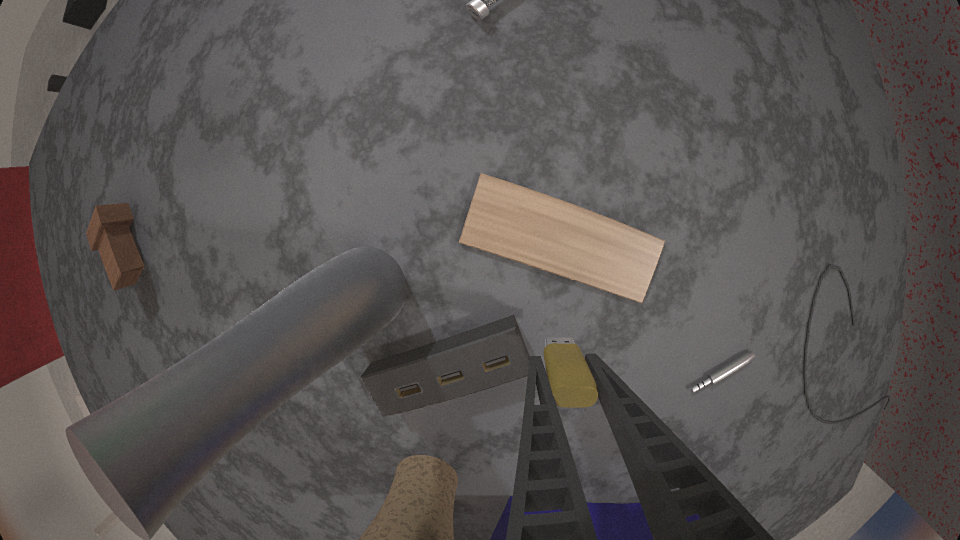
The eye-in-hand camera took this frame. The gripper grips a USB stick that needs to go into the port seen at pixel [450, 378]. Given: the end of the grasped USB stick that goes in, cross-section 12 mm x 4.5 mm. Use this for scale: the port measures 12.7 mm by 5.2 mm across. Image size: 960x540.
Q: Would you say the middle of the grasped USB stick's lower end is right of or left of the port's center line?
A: right

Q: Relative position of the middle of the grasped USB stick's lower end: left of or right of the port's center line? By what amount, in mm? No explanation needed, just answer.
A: right, 49.6 mm

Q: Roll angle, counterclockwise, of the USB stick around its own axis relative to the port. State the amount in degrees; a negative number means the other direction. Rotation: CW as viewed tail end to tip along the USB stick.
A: -22

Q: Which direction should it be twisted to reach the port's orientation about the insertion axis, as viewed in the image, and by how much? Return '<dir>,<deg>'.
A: counterclockwise,22

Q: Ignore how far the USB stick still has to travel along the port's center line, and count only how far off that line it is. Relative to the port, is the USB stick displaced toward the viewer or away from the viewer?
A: Toward the viewer

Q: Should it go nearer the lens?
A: No

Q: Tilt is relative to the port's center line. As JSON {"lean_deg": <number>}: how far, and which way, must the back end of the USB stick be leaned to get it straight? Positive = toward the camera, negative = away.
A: {"lean_deg": -4}

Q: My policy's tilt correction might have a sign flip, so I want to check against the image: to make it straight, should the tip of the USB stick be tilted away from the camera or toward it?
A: The tip should be tilted toward the camera.

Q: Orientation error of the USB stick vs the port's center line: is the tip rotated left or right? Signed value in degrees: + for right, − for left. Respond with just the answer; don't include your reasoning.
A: 4

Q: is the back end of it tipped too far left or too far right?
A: left

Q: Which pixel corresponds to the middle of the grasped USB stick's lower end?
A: [558, 342]

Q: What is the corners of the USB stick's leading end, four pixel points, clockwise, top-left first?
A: [545, 336], [572, 337], [571, 347], [544, 346]

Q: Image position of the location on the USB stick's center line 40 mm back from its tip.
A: [571, 382]

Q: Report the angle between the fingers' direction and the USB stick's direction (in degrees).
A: 12°

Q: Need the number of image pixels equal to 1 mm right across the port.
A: 2.1

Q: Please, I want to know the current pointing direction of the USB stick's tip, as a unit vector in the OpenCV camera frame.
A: [0.11, -0.13, 0.98]

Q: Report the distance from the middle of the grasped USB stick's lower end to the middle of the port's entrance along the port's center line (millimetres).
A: 7.7 mm

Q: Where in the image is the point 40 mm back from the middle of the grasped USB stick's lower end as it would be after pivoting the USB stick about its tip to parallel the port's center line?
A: [578, 389]

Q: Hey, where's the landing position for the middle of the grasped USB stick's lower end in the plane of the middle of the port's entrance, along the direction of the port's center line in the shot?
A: [555, 335]

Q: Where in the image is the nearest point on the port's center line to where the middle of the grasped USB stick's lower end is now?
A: [448, 386]
